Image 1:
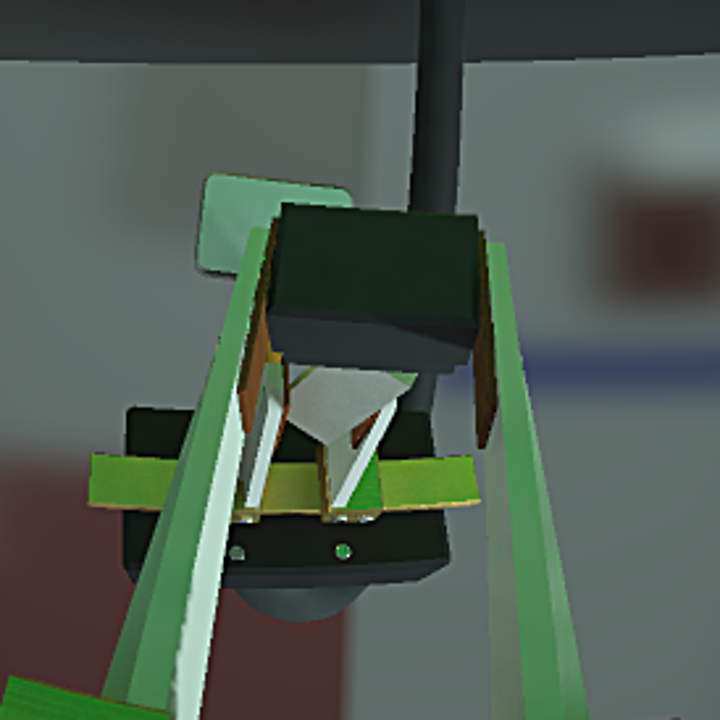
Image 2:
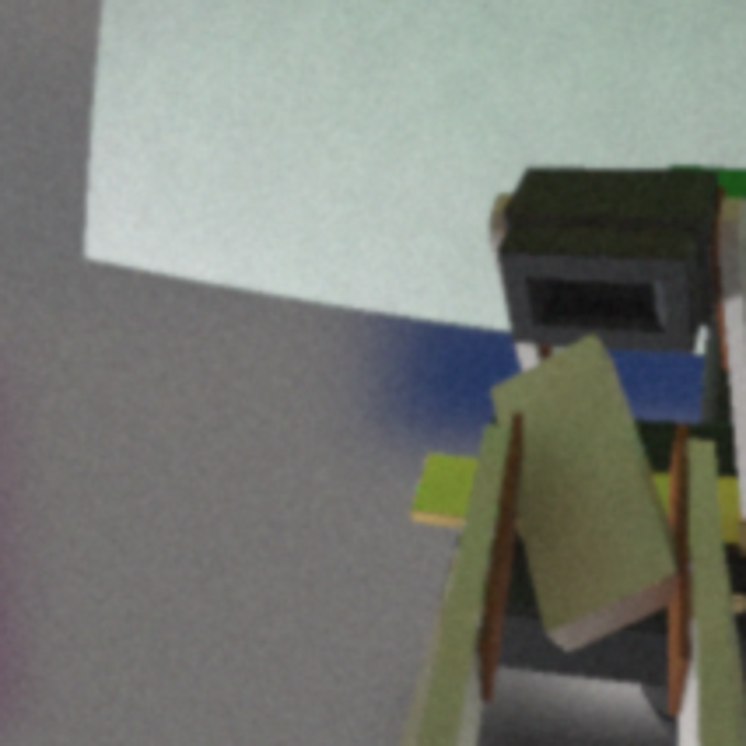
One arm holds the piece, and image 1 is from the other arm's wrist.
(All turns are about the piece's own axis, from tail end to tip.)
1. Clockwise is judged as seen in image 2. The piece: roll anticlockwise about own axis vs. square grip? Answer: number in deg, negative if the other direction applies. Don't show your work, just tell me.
30.8
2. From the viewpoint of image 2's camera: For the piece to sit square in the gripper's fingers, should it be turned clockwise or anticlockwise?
Clockwise
